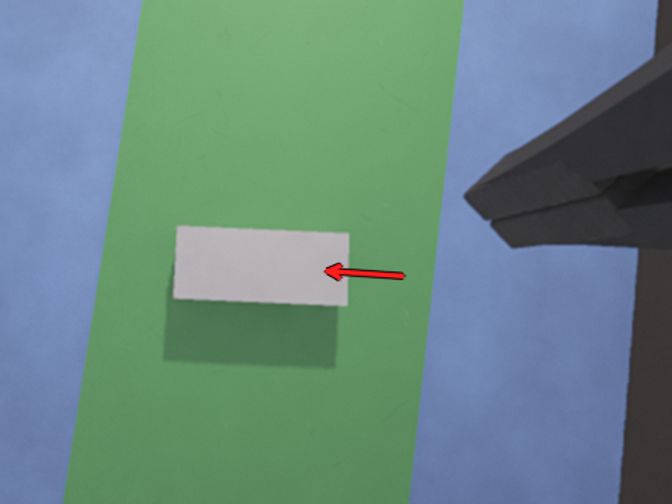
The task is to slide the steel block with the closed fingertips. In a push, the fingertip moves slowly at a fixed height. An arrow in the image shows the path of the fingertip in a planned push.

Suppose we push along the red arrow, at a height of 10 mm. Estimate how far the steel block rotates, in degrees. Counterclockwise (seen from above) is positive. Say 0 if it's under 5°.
0
